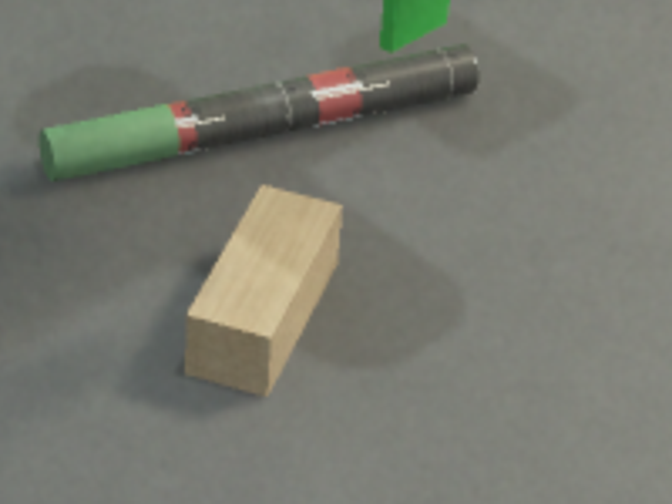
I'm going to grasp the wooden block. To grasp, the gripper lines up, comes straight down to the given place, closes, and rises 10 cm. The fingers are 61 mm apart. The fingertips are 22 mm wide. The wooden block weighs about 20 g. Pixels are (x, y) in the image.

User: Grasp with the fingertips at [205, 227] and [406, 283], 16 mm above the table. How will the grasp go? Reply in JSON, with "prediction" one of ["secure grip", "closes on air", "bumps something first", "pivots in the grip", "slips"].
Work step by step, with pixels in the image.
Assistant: Way in: clear.
The fingers overlap it by 6 mm from their tips.
Width at the pads: 25 mm
Once gripped, the pads press on it head-on.
Weight: about 20 g
Center of mass: [264, 288], 13 mm horizontally from the middle of where it's gripped
The pads can hold that.
Answer: {"prediction": "secure grip"}
